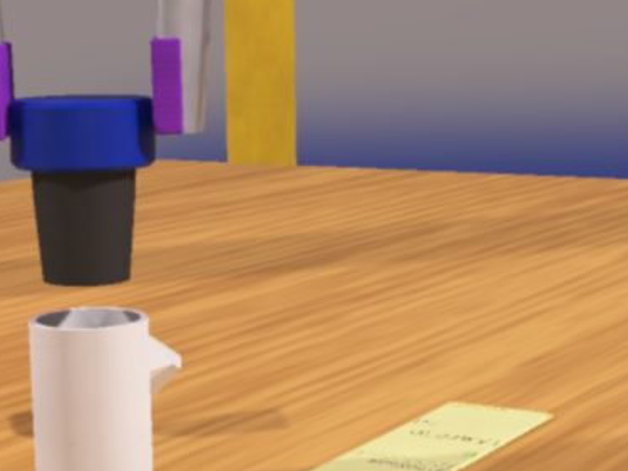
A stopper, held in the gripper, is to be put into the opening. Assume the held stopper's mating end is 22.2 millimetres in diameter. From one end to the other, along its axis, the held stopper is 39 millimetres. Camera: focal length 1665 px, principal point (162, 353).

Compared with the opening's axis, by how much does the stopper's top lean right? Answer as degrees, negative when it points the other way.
1
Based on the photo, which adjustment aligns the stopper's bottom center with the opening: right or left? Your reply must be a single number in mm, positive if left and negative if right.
0
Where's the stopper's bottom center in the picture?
(86, 279)
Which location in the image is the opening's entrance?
(88, 318)
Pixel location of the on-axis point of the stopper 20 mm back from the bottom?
(84, 187)
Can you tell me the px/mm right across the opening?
4.6
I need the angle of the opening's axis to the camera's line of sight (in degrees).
79°
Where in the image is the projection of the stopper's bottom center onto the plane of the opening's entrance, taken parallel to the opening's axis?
(88, 318)
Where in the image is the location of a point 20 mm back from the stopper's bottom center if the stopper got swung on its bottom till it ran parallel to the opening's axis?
(83, 187)
